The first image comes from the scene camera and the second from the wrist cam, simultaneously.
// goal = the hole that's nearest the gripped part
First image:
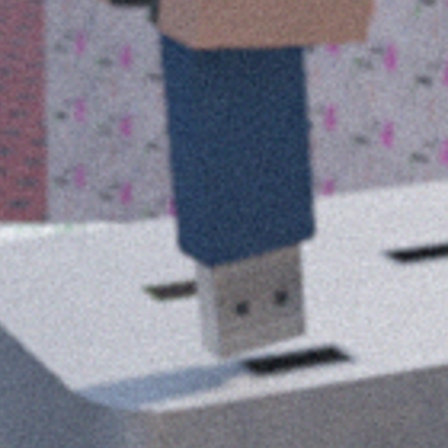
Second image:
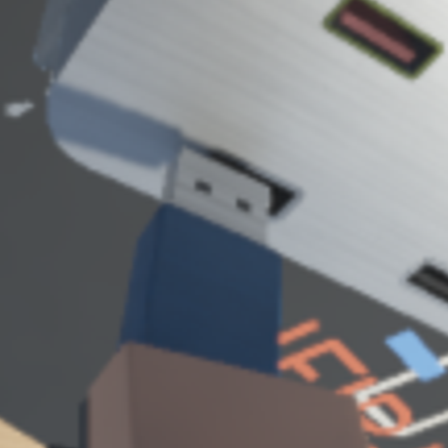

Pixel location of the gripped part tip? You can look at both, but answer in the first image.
[255, 342]
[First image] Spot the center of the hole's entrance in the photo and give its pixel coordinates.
[295, 360]
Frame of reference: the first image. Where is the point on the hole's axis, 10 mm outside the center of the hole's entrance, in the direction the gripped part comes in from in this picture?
[298, 281]
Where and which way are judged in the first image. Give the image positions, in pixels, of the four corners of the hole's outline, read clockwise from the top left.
[237, 361], [333, 345], [354, 360], [257, 376]
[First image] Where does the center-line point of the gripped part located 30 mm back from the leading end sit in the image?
[236, 96]
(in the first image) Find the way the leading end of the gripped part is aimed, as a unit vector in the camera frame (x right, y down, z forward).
[0.06, 0.92, 0.38]
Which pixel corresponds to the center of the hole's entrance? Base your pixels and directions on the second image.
[244, 185]
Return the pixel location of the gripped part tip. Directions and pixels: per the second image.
[217, 178]
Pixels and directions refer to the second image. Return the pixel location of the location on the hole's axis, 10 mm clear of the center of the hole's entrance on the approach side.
[246, 243]
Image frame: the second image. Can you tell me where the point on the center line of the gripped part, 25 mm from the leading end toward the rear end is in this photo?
[201, 332]
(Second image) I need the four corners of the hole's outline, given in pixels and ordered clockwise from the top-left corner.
[212, 151], [298, 193], [274, 218], [190, 178]
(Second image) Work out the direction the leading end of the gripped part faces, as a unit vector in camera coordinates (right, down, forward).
[0.09, -0.79, 0.61]
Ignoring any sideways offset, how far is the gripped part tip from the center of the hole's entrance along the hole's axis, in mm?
2.6 mm
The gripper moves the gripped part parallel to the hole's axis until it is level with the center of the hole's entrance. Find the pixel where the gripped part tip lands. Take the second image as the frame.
[217, 163]
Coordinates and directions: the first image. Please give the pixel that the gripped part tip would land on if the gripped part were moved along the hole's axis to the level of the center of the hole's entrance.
[254, 363]
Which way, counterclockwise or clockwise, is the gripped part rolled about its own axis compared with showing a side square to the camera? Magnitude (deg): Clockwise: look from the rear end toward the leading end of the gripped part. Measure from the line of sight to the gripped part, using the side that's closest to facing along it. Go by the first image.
Counterclockwise, 29.3°
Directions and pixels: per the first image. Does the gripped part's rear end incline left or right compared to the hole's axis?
Left
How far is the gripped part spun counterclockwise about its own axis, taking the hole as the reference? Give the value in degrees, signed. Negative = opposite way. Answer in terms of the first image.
+4.6
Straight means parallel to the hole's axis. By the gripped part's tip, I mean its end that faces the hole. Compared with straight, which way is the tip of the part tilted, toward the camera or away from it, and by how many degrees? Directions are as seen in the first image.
Away from the camera, 1.7°
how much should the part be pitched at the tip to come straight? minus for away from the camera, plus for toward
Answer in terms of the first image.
+1.7°
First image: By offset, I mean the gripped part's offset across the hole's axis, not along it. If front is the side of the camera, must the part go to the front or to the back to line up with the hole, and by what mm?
To the back, 1.1 mm.
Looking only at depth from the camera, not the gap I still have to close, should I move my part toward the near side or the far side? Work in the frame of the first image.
Toward the far side.
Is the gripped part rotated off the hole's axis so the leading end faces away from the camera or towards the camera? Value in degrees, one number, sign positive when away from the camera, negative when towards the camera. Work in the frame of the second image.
+3.7
